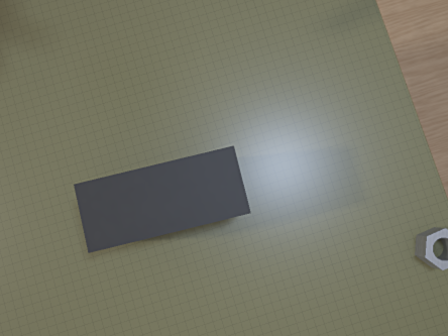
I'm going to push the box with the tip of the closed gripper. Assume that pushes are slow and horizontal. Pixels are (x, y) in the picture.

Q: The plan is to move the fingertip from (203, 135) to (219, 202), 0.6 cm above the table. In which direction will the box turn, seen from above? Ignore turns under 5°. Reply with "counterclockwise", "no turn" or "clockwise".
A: clockwise
